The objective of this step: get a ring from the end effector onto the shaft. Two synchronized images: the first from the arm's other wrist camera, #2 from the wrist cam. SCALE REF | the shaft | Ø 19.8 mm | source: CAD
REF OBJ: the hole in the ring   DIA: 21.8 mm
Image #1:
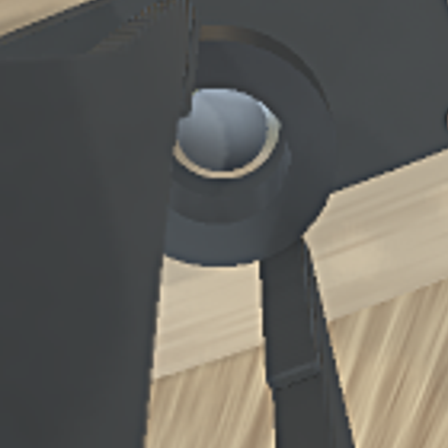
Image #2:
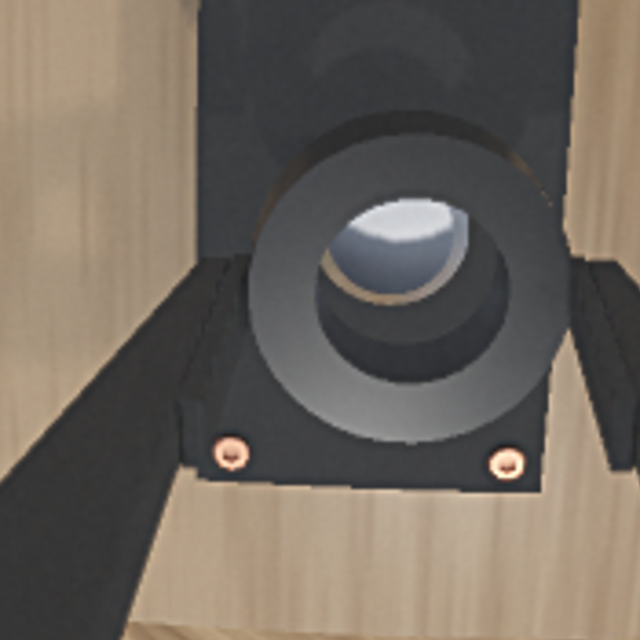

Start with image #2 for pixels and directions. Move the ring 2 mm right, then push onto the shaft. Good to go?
No. That move goes the wrong way. Swing the ring's rear end 3° left, pivoting on its leading end. Move the ring 2 mm left. Then guide it straight on.
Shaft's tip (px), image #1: (221, 129)
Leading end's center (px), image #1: (219, 134)
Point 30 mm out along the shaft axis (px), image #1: (218, 199)
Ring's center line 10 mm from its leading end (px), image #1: (217, 153)
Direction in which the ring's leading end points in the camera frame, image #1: [0.02, -0.17, 0.99]
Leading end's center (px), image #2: (405, 259)
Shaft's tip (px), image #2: (390, 235)
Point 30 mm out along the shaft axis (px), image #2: (391, 322)
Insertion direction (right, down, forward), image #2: [-0.02, -0.21, 0.98]
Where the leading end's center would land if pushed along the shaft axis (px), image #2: (404, 239)
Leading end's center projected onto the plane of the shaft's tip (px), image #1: (220, 119)
